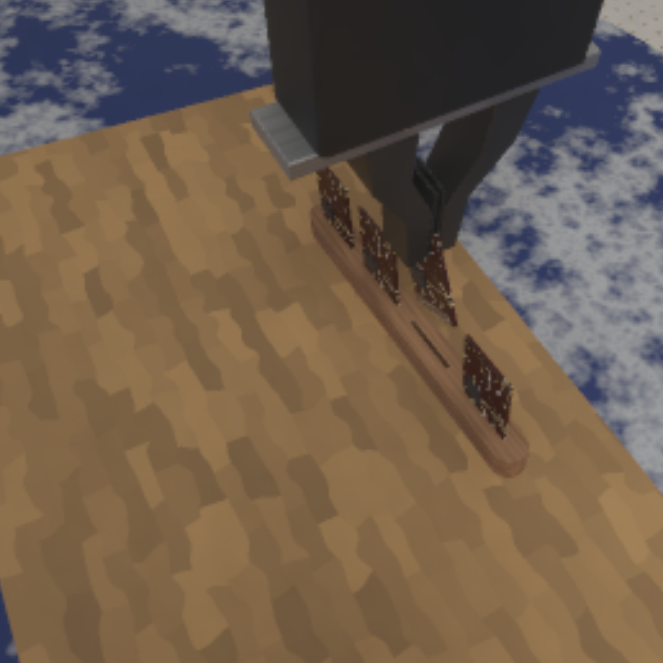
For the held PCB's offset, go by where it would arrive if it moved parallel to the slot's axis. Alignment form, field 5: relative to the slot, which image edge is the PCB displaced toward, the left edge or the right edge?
Right edge
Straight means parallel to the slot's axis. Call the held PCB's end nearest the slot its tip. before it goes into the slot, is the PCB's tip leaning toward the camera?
yes
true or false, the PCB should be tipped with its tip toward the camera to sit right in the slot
false
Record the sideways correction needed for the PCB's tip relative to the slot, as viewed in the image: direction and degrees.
Left, 10.7°
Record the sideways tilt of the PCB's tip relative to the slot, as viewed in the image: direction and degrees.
Right, 10.7°
